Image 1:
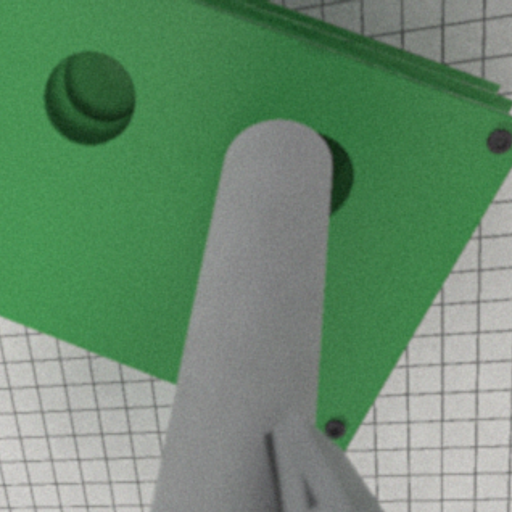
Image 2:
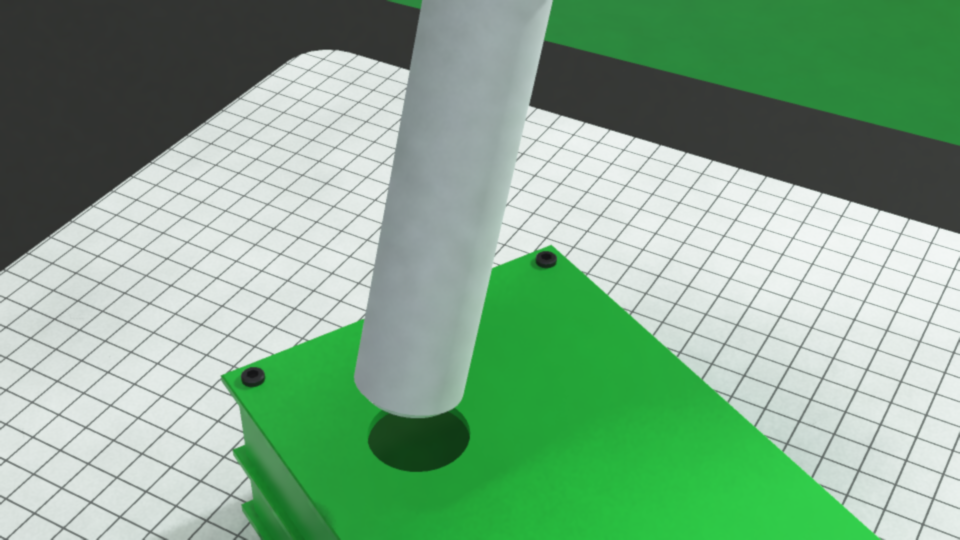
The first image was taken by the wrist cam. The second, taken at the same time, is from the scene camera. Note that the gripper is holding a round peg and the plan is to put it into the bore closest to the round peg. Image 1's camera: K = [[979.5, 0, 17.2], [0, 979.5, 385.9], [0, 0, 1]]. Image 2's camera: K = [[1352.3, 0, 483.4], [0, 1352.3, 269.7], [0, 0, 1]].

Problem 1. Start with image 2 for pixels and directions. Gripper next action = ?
Swing the round peg's tail end 12° left and 10° to the near side, pivoting on its tip. Move the round peg 0.2 cm right and 1.2 cm to the far side. Then slide it straight in.
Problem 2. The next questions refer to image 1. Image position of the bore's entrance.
(304, 179)
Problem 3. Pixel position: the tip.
(277, 162)
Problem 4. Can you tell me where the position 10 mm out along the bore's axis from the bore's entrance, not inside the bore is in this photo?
(304, 192)
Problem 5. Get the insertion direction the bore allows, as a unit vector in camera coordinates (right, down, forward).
[0.24, -0.46, 0.85]
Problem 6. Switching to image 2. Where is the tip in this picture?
(407, 392)
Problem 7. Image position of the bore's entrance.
(418, 433)
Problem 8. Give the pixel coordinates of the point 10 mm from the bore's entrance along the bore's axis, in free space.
(417, 399)
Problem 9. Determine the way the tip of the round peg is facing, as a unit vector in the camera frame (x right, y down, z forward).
[-0.20, 0.87, 0.45]
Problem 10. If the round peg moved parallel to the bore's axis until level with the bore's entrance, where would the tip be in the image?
(410, 475)
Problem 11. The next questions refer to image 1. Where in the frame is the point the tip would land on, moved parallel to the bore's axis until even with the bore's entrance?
(279, 135)
